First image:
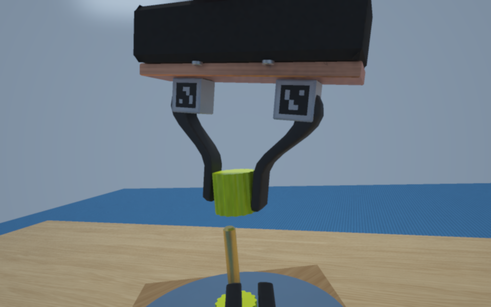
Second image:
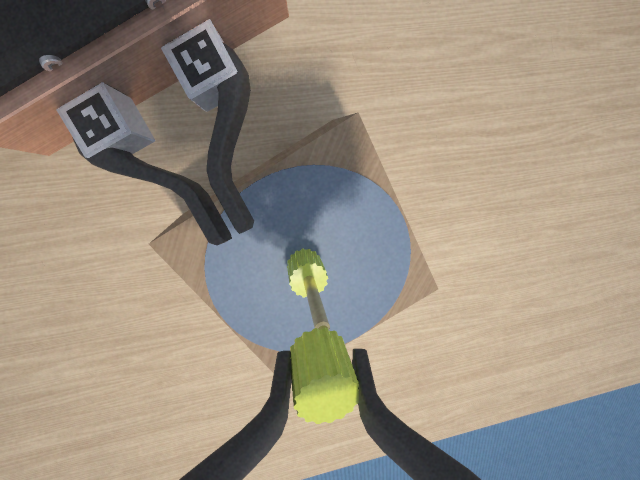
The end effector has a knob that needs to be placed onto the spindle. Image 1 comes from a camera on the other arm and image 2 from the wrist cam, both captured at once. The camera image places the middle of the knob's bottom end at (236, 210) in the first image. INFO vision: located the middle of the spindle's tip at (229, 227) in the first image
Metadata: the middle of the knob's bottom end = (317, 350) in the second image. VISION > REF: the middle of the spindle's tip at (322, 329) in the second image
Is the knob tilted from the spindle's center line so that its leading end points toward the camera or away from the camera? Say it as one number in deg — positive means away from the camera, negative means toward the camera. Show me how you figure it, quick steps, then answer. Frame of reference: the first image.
If it were straight, the knob would be seen about 75° from end-on
It's seen about 76° from end-on
Its back end leans 76 - 75 = 1° away from the camera, so its leading end points toward the camera
So: -1

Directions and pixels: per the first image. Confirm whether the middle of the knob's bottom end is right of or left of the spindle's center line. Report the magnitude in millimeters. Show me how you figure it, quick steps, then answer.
Leading end at (236, 210), spindle at (229, 227)
Gap along the axis ≈ 7.5 mm
Pushed straight on, it lands at (237, 225)
Its miss has a component of 8.9 px right
Scale that way ≈ 2.04 px/mm
Offset = 8.9 / 2.04 = 4.4 mm
So: Right, 4.4 mm

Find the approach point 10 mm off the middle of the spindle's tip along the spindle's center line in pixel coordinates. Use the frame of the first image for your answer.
(227, 207)

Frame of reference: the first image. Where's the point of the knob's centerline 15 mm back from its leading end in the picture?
(234, 180)

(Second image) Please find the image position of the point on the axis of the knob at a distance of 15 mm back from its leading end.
(325, 386)

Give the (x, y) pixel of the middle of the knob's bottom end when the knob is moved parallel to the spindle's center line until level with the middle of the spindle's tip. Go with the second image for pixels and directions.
(314, 336)
